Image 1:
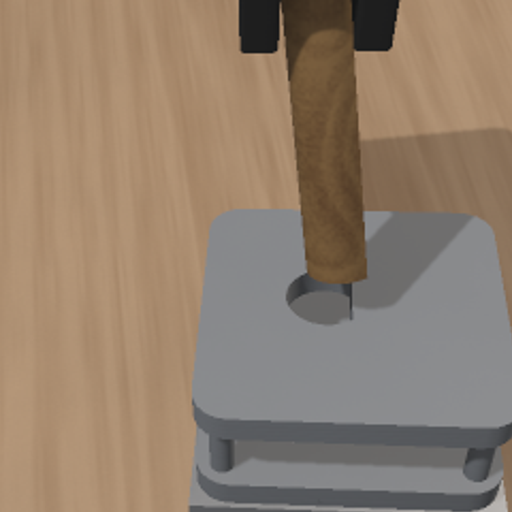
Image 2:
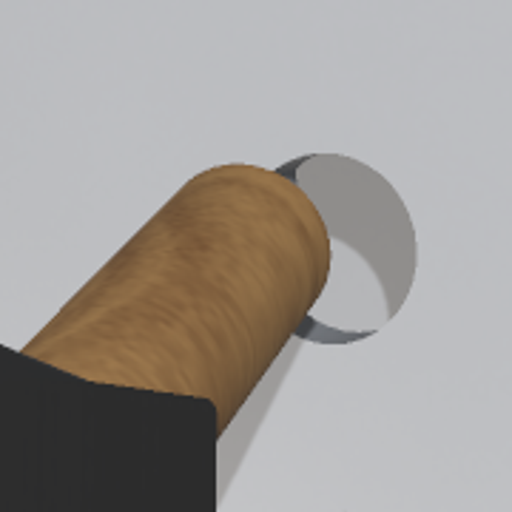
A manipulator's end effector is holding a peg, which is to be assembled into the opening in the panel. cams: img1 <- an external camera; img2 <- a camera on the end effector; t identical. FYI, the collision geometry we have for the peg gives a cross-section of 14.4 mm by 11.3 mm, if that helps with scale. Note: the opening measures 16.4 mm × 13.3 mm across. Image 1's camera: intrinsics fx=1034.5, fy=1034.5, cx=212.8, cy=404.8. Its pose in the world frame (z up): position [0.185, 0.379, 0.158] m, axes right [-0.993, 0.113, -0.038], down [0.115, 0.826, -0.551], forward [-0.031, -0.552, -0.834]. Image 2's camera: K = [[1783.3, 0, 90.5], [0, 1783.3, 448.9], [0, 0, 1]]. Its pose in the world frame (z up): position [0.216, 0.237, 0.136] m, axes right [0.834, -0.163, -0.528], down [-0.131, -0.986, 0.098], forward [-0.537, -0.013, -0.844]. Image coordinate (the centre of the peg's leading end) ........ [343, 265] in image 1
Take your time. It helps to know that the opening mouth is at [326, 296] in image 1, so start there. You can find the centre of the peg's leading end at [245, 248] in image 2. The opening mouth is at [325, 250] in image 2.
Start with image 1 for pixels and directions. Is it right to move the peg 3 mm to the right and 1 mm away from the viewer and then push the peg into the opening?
No. That move goes the wrong way. Swing the peg's back end 8 degrees to the right and 13 degrees toward the viewer, pivoting on its tip. Turn it 3 degrees clockwise, as seen from its back end. Move the peg 3 mm to the left and 1 mm away from the viewer. Then guide it straight in.
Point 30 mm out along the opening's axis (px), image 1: [335, 173]
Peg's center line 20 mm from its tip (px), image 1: [336, 168]
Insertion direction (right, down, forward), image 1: [0.03, 0.66, 0.75]
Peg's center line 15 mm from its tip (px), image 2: [183, 321]
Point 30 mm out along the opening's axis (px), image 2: [152, 311]
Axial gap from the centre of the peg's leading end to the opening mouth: 10 mm
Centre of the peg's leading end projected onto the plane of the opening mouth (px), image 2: [295, 232]
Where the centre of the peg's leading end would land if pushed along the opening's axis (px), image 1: [340, 302]
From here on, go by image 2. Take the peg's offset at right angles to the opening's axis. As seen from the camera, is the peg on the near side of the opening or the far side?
far
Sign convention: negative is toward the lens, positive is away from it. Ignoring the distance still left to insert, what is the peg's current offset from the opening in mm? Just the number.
2
